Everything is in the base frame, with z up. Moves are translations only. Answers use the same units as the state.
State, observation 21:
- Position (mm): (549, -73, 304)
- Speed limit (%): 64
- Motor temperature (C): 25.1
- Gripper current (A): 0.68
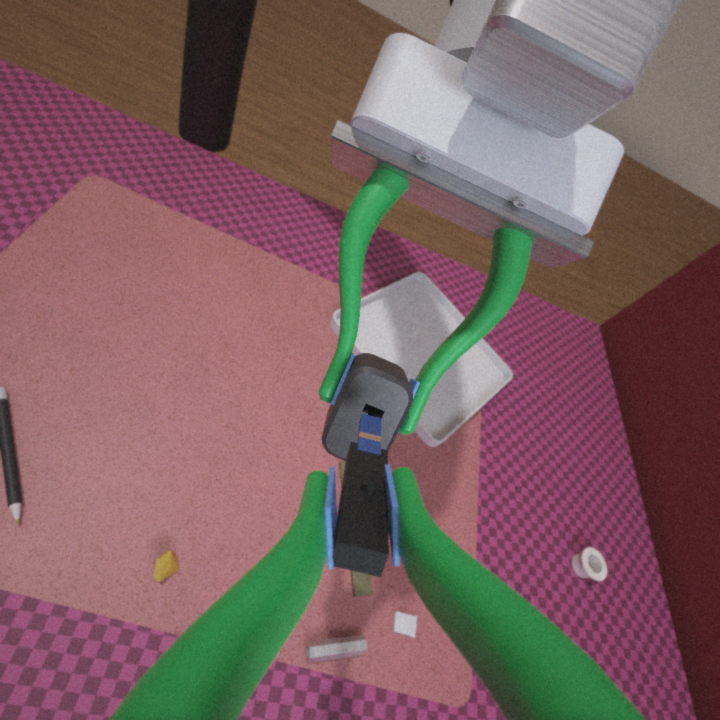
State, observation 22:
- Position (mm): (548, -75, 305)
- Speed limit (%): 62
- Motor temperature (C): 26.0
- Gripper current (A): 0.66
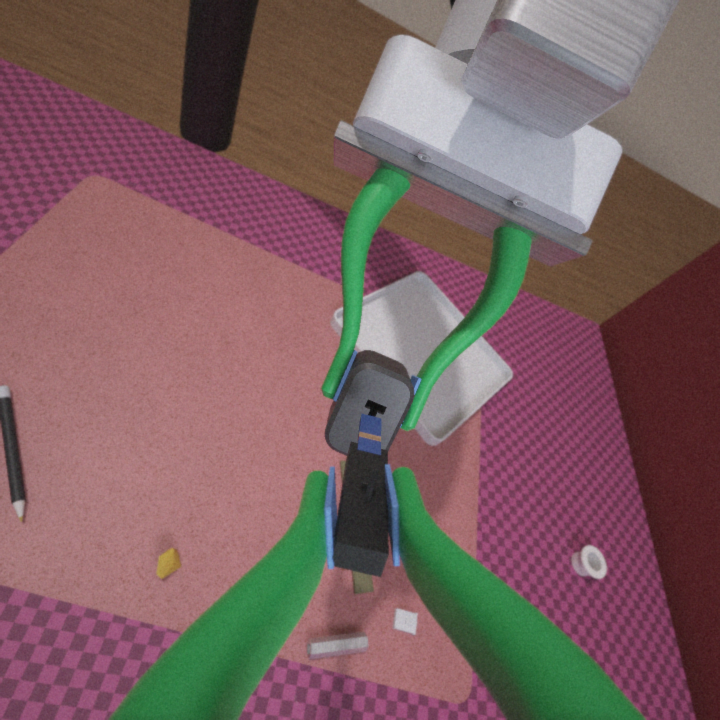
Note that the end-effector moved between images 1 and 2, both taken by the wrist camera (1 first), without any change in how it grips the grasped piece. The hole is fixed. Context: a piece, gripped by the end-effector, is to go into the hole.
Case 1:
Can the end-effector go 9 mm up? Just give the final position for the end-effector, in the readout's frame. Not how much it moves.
(548, -75, 314)

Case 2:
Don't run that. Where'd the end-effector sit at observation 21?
(549, -73, 304)
